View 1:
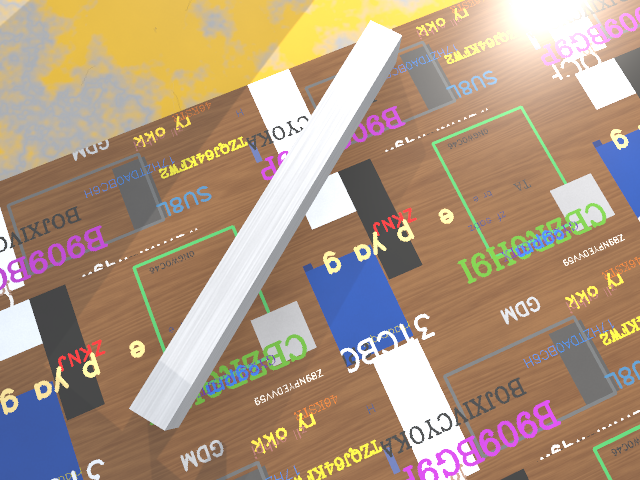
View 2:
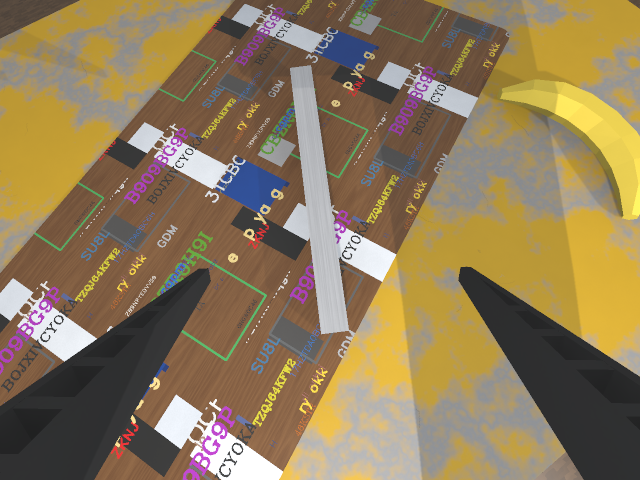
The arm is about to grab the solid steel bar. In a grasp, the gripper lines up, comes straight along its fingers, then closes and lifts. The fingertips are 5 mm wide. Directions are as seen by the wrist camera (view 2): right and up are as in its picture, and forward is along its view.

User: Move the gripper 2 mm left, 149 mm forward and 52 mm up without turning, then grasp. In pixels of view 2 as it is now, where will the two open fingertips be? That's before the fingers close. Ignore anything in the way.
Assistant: (272, 190) and (373, 188)

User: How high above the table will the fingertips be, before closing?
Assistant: 13 mm

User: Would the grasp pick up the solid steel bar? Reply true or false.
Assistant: true
